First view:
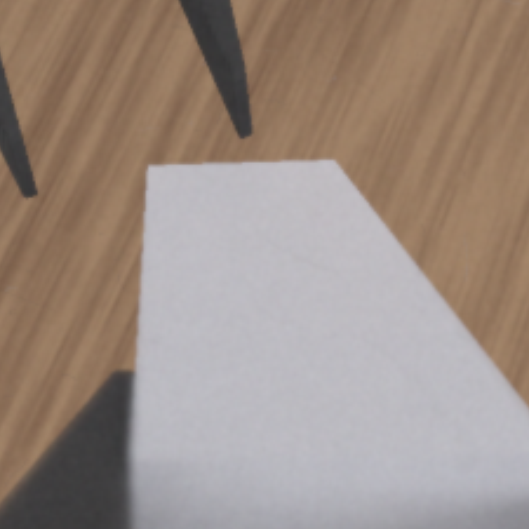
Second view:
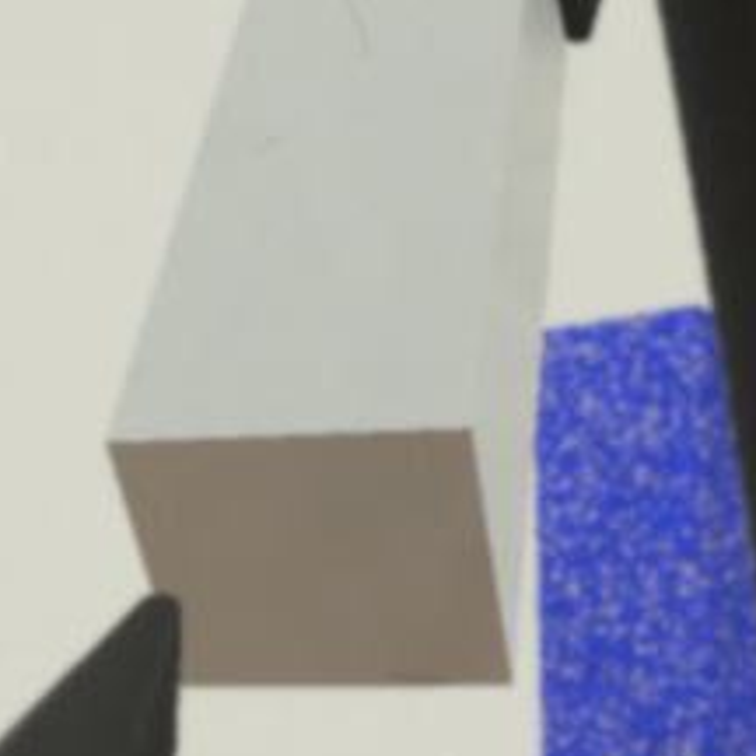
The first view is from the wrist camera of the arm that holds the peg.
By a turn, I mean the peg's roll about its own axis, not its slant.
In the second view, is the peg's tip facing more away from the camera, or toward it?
Toward
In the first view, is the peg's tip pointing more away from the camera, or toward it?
Away
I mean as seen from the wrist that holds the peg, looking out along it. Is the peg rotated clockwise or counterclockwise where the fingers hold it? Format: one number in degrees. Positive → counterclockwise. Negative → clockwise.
4
